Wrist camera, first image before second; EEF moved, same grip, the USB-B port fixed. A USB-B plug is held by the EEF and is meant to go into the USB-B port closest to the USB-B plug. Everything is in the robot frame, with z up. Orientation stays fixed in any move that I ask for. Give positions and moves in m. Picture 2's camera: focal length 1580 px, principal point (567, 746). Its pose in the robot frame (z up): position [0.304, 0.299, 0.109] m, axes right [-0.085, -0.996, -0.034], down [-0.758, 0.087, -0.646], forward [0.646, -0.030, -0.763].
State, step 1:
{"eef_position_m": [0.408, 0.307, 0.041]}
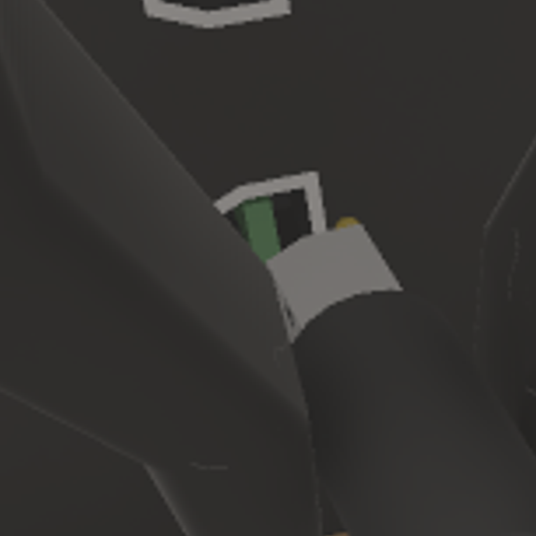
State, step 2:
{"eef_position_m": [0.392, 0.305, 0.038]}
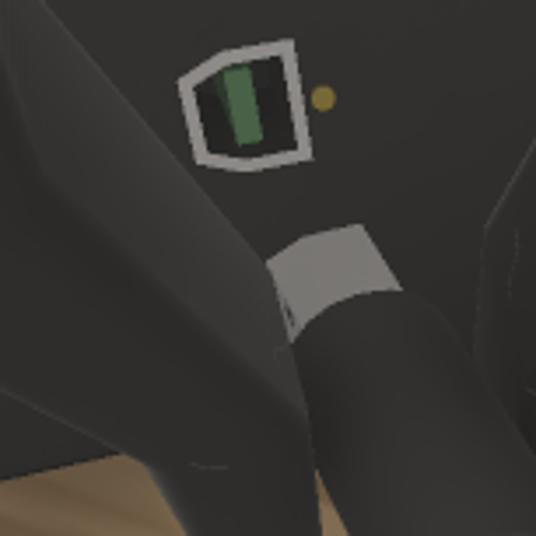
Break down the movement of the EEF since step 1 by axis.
[-0.016, -0.002, -0.003]
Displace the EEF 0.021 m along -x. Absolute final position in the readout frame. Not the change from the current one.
[0.371, 0.305, 0.038]
